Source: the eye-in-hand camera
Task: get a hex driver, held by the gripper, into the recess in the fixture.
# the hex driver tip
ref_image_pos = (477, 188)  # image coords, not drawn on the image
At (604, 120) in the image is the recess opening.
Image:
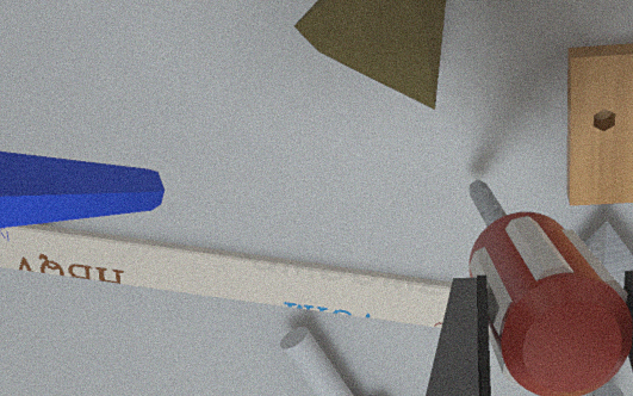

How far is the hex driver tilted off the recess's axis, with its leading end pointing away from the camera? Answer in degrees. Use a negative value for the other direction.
11
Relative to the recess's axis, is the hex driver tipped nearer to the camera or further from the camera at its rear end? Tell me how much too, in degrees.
11° nearer
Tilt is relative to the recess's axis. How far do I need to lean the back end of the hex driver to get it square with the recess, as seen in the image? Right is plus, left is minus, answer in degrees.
-11°
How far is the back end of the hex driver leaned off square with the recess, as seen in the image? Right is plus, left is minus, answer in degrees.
11°
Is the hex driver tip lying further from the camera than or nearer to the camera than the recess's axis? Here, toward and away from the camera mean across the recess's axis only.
Further
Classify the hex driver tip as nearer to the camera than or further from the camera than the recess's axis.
Further
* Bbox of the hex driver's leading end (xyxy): [468, 179, 486, 197]
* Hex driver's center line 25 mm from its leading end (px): (493, 215)
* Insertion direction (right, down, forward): [0.04, -0.53, 0.85]
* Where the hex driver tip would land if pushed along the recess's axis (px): (477, 187)
